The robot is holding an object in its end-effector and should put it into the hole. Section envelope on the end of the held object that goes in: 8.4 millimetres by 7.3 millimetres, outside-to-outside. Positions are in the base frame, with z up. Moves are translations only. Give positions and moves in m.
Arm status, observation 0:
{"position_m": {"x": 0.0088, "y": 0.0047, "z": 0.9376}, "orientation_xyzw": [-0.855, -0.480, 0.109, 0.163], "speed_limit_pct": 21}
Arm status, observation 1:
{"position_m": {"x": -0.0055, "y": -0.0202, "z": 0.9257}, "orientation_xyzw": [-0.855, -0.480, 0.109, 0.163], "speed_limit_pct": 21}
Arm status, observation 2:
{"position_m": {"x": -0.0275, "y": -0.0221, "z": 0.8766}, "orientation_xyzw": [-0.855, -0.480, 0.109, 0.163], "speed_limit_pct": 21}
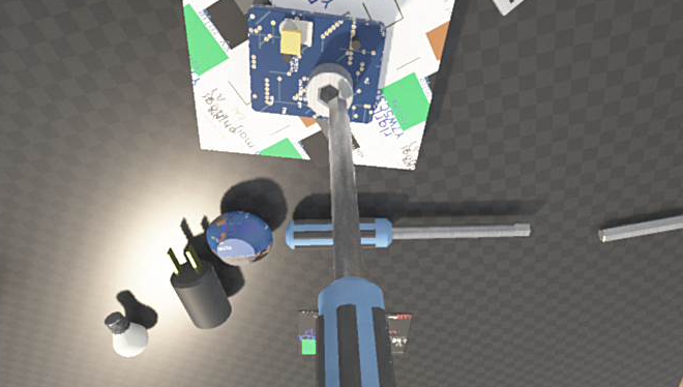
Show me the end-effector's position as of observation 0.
{"x": 0.0088, "y": 0.0047, "z": 0.9376}

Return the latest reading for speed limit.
21%

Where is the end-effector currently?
{"x": -0.0275, "y": -0.0221, "z": 0.8766}
